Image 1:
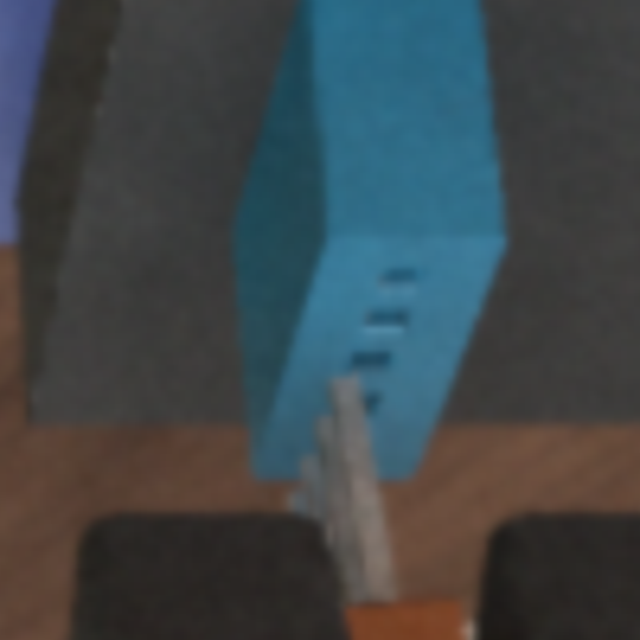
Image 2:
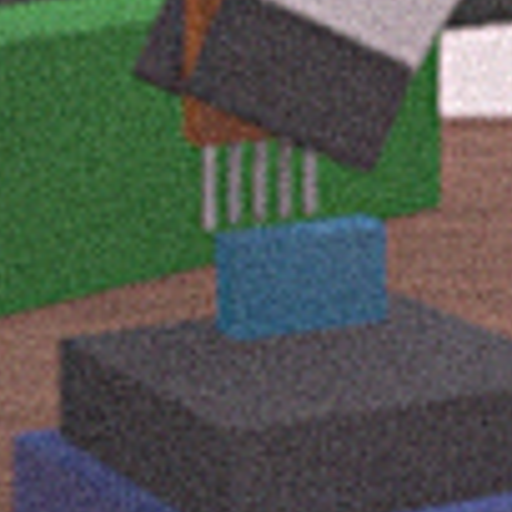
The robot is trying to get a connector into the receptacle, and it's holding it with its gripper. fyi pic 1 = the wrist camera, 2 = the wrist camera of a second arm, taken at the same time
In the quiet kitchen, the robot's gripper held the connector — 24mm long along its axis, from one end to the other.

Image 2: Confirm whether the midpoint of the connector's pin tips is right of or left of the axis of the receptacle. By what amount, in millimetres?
Left, 4 mm
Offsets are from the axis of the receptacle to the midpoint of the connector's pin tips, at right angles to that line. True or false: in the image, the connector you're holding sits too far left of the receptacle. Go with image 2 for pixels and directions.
True
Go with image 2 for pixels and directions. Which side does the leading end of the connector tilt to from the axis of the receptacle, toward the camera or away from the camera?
Away
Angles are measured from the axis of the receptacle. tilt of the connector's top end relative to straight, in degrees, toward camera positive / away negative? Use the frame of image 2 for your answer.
+5°
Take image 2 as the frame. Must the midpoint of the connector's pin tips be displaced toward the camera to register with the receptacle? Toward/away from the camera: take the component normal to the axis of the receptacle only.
No
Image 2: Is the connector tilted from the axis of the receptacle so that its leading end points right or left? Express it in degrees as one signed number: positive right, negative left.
-1
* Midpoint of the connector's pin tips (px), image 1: (315,458)
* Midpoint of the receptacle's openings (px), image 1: (372,363)
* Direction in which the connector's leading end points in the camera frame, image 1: [-0.08, -0.91, 0.41]
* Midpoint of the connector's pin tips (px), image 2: (258,219)
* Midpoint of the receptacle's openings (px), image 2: (302,229)
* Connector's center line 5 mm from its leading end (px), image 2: (259,165)
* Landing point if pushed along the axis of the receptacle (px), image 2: (258,232)
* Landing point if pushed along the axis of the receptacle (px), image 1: (312,424)
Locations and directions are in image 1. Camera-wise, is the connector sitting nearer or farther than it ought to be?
farther
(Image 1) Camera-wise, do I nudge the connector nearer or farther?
nearer
